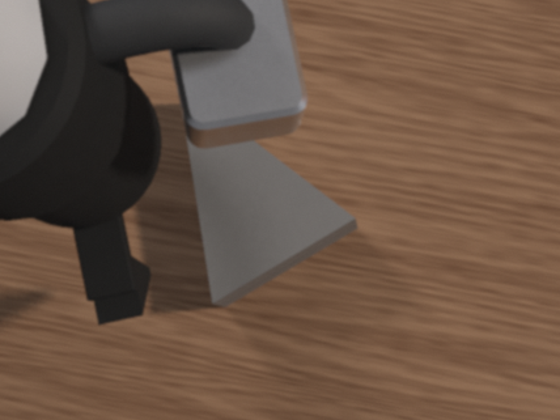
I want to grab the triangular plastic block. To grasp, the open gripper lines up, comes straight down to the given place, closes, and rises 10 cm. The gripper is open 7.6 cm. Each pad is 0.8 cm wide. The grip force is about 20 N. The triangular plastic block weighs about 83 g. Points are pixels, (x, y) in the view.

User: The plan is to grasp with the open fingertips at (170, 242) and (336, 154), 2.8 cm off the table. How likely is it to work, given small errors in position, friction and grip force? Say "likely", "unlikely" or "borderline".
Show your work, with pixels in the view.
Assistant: Way in: clear.
The fingers overlap it by 0.5 cm from their tips.
Width at the pads: 4.6 cm
Once gripped, the pads press on it about 20° from head-on.
Weight: about 83 g
Center of mass: (254, 207), 0.1 cm horizontally from the middle of where it's gripped
The pads can hold that.
Answer: likely
